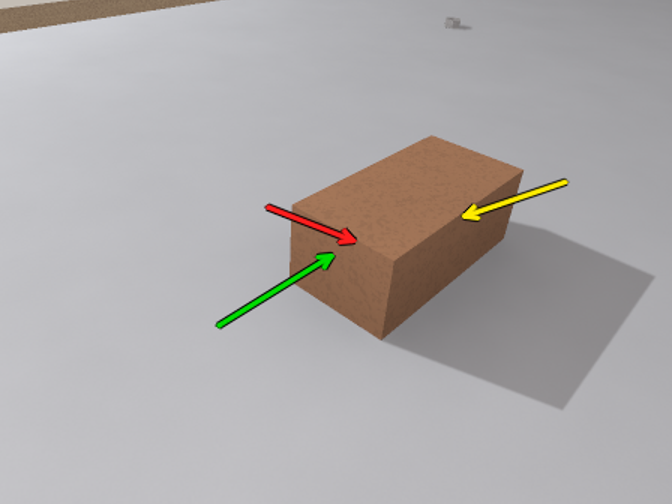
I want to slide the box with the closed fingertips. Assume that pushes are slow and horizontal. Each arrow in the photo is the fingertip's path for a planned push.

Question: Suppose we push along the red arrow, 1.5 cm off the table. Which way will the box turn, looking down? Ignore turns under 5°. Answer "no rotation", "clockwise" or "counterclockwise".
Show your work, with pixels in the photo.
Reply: The push goes from [268, 207] to [353, 240].
In the photo, it goes mostly right.
The center of mass is at [409, 223].
The push's line passes below the center of mass.
Pushing right, below the center of mass, turns it counterclockwise.
Answer: counterclockwise
